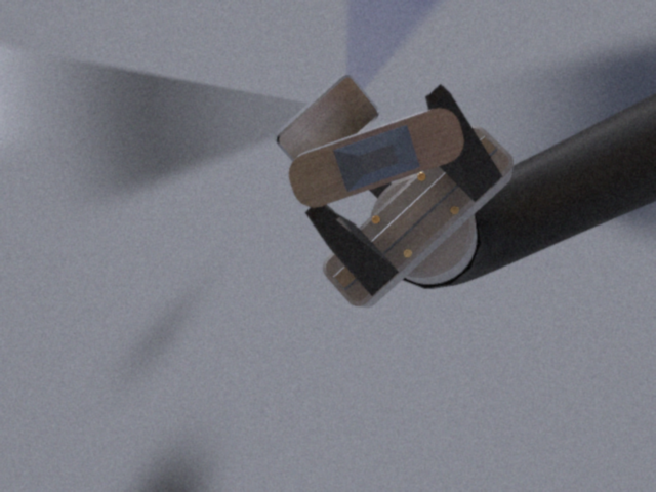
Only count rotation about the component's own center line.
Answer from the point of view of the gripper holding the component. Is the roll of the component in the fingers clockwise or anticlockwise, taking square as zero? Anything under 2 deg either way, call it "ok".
Anticlockwise
